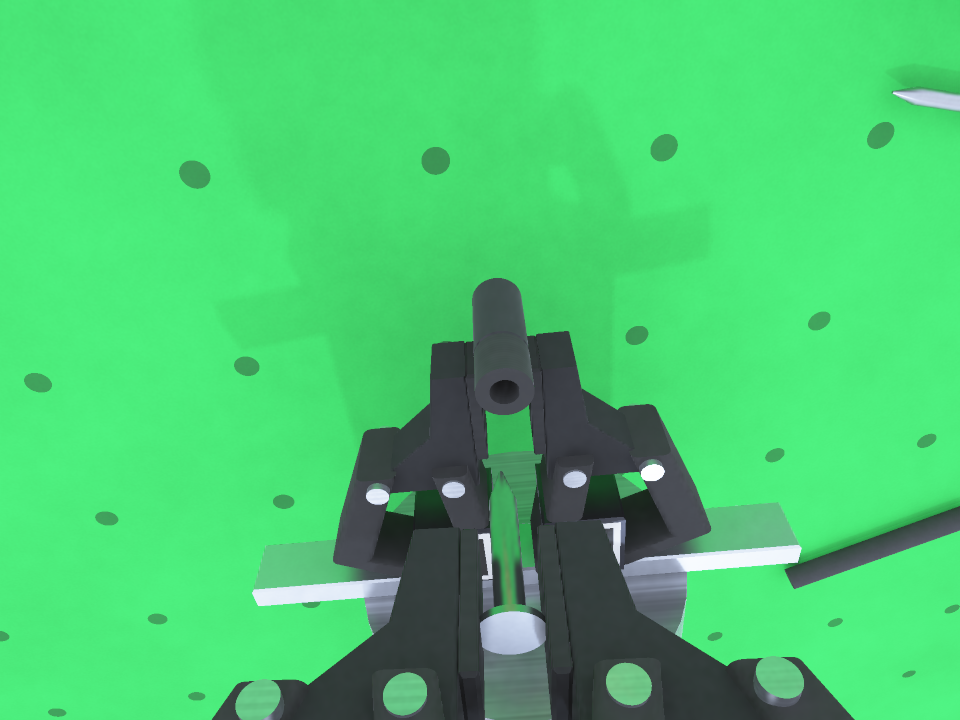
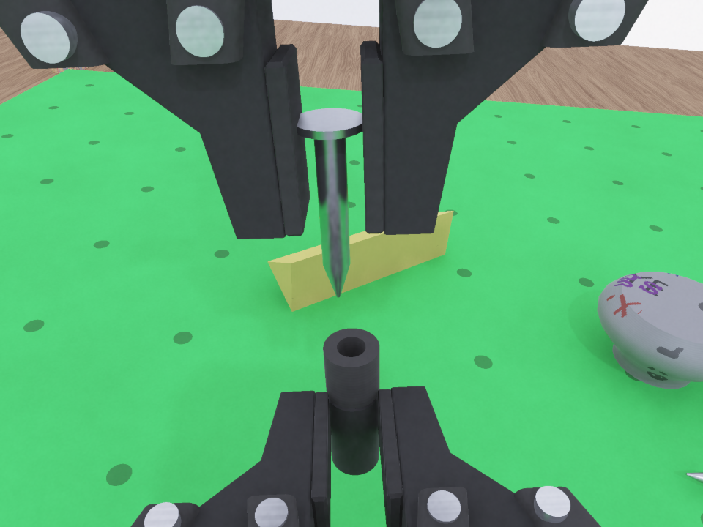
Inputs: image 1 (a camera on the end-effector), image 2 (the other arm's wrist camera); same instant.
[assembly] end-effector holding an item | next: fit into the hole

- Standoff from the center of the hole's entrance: 14 mm
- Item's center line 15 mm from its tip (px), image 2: (333,209)
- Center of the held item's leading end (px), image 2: (338,296)
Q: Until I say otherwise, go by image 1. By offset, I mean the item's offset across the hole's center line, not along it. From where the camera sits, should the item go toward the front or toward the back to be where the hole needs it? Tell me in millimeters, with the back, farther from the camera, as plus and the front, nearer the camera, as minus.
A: -4 mm
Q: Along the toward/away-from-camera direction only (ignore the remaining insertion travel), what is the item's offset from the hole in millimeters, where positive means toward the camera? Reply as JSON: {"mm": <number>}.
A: {"mm": -4}
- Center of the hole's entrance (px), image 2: (351,346)
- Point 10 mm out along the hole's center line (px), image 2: (349,301)
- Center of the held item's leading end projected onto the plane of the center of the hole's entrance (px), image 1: (496,412)
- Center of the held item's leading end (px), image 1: (500,472)
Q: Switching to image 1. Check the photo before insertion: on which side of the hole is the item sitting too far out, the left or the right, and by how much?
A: The left, 2 mm
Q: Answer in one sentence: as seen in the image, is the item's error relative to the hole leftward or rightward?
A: Its error is leftward.
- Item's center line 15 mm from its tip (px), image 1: (506,550)
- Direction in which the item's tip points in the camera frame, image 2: [0.03, 0.83, 0.56]
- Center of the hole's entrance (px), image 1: (504,392)
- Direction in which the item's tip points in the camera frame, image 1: [-0.02, -0.58, 0.81]
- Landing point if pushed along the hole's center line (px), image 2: (341,364)
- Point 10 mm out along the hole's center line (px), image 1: (508,432)
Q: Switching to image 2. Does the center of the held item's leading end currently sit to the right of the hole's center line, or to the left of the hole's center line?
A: Left
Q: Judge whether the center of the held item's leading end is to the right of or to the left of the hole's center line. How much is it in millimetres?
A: 2 mm left
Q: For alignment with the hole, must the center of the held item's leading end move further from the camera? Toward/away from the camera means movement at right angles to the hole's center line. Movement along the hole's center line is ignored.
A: Yes
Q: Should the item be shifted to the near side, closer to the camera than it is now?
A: No
